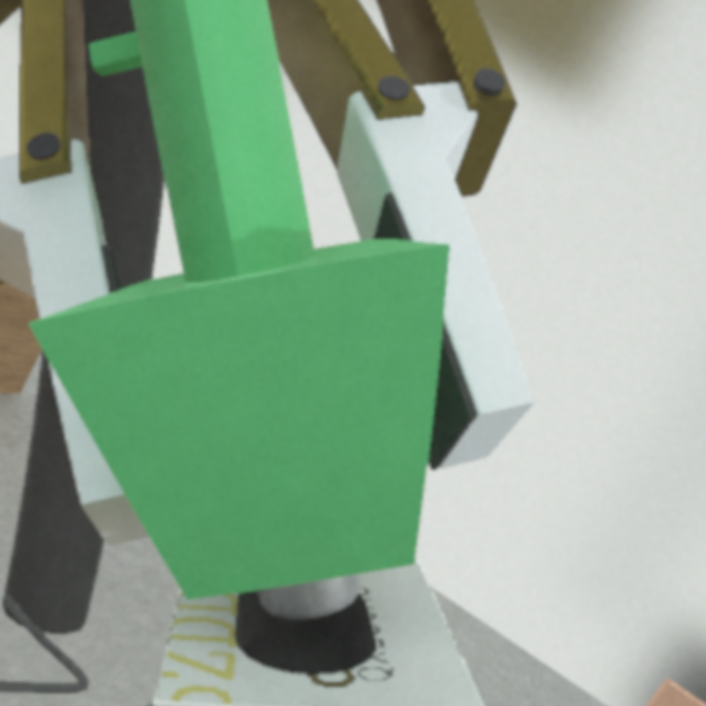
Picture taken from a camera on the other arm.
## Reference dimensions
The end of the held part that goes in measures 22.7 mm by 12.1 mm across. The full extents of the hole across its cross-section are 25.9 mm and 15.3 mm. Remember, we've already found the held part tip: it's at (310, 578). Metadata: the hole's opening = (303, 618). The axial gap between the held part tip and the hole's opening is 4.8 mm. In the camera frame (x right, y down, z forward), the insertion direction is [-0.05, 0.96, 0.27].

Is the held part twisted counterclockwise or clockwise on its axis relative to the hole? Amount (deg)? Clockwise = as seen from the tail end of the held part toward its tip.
2° clockwise

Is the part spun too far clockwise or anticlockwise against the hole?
clockwise

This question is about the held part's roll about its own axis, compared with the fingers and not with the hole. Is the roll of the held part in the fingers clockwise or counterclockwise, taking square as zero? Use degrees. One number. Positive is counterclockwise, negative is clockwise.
-12
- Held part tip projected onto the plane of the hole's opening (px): (307, 612)

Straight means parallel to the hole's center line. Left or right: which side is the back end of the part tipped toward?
Left

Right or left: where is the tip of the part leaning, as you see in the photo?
right

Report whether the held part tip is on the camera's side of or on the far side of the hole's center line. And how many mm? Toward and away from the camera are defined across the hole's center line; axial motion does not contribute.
1.9 mm to the far side
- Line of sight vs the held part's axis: 65°
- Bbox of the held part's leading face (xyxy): [264, 544, 358, 618]
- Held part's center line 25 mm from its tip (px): (274, 385)

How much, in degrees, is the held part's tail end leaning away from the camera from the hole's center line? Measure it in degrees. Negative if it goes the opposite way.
-2

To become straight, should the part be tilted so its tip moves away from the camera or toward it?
It should be tilted so its tip moves toward the camera.
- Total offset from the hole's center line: 1.9 mm
